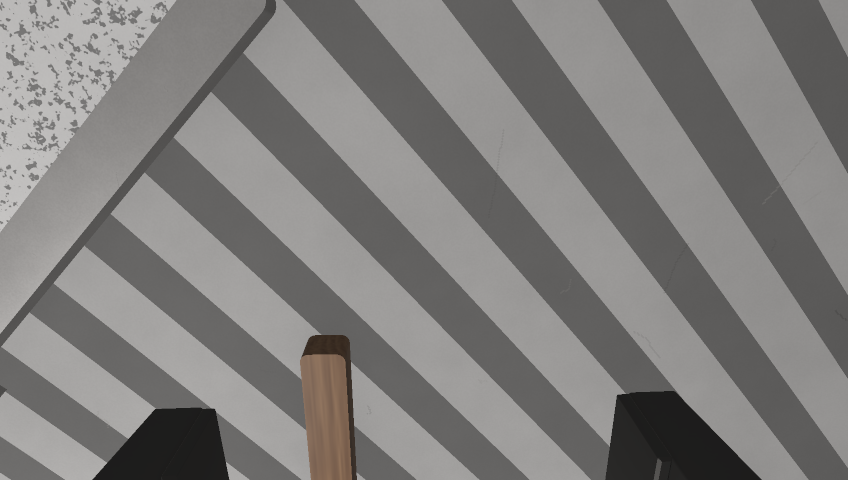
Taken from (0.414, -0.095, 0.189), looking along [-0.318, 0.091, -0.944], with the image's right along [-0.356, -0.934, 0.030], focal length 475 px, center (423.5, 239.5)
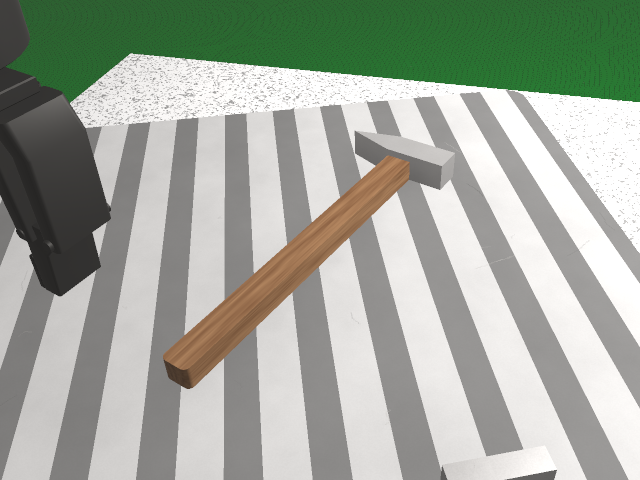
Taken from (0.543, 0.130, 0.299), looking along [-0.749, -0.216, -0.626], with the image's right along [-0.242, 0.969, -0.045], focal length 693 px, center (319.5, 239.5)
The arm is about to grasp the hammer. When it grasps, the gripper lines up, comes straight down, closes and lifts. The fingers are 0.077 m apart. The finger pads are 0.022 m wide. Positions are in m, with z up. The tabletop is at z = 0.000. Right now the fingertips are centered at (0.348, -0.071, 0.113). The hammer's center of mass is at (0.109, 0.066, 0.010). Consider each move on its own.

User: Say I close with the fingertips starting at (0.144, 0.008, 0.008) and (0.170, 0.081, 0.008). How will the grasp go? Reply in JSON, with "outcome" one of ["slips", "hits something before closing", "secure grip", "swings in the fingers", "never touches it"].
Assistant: {"outcome": "secure grip"}

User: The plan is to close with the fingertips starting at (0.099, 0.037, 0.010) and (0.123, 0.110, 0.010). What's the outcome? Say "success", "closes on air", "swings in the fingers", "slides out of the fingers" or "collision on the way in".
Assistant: success

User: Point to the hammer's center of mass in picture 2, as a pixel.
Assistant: (394, 172)

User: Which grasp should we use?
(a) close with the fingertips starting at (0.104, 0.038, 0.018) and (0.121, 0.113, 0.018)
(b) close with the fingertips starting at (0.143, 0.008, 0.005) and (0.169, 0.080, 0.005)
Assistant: (b)
